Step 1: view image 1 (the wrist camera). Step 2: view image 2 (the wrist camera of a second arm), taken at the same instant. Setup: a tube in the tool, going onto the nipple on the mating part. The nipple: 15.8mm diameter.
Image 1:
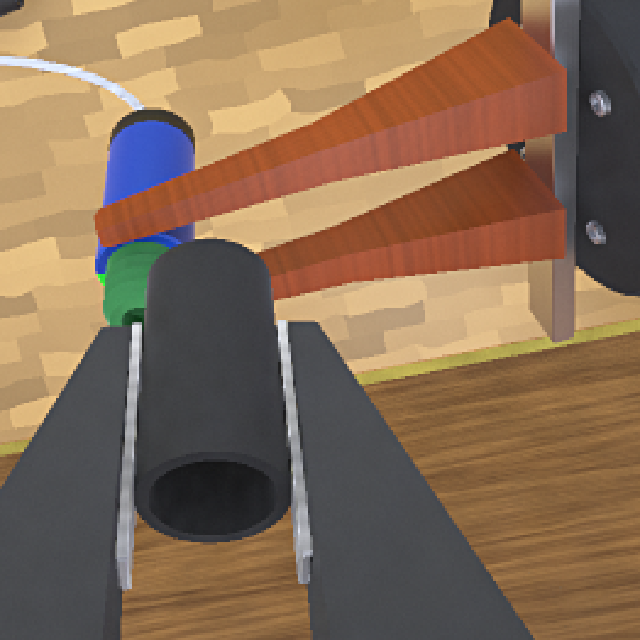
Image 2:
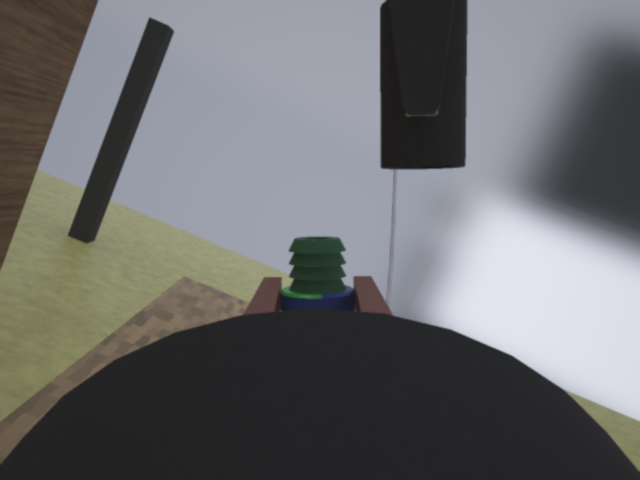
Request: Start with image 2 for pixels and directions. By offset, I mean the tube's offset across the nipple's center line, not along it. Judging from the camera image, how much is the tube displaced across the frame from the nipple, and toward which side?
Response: 26.6 mm toward the right
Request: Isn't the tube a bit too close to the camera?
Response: Yes
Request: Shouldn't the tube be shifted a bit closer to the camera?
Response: No
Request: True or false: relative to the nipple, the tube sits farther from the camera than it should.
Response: False
